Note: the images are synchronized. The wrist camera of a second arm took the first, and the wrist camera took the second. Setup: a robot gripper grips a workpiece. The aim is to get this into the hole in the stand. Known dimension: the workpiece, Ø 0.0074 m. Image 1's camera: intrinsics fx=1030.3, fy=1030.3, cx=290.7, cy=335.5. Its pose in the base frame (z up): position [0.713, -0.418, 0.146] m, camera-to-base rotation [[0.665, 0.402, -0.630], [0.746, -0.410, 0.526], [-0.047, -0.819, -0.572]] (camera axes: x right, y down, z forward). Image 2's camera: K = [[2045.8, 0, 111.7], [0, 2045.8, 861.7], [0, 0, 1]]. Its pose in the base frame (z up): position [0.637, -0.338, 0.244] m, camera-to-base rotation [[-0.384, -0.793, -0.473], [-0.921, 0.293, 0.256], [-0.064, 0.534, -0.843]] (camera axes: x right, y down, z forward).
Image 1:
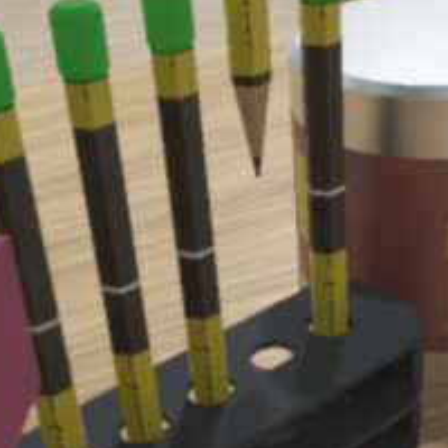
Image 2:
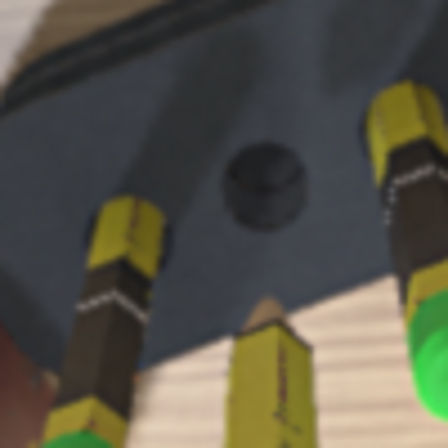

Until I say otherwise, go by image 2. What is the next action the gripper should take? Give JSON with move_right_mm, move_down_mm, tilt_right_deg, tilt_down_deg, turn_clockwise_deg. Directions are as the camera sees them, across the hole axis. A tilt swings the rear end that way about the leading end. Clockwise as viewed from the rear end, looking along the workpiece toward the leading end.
{"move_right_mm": -0.4, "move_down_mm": 0.0, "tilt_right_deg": 0, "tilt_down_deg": 0, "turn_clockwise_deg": 0}
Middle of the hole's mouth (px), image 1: [272, 353]
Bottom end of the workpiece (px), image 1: [258, 177]
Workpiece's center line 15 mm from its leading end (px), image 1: [252, 93]
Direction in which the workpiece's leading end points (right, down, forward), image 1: [0.05, 0.82, 0.57]
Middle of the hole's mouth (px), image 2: [264, 186]
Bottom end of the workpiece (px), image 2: [268, 297]
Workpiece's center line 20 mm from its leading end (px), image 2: [269, 373]
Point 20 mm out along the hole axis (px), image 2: [264, 241]
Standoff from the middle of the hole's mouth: 37.3 mm
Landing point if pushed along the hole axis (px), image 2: [268, 187]
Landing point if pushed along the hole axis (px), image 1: [270, 354]
